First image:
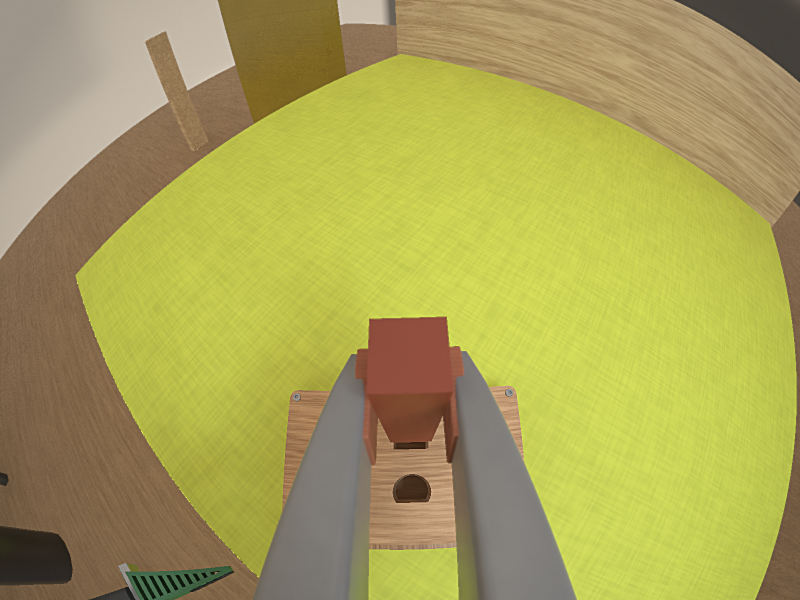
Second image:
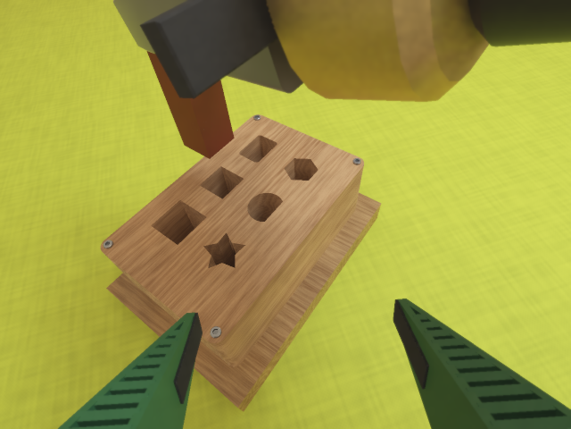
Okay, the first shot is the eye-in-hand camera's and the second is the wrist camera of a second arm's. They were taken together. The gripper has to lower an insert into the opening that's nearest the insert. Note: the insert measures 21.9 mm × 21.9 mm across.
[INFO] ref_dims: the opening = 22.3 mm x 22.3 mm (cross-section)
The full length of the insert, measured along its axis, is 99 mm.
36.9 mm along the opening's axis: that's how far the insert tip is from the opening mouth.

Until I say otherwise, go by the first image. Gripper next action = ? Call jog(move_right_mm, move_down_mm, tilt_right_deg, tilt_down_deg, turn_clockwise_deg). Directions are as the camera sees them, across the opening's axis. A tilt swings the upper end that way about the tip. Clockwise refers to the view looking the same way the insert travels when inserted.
jog(0.0, -0.2, 0, 0, 0)
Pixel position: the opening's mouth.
(410, 432)
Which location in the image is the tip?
(410, 422)
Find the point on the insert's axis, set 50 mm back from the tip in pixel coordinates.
(410, 400)
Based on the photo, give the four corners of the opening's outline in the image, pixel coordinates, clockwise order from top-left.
(393, 416), (427, 415), (428, 448), (393, 449)
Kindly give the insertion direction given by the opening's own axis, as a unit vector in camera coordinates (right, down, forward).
[0.03, 0.53, 0.85]
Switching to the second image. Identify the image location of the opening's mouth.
(221, 181)
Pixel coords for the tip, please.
(209, 141)
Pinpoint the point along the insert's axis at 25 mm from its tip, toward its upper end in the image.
(198, 106)
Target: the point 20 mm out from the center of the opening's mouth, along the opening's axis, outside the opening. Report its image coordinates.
(215, 161)
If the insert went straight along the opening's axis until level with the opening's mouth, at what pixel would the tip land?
(221, 182)
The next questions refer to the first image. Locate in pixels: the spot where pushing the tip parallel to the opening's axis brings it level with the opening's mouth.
(410, 432)
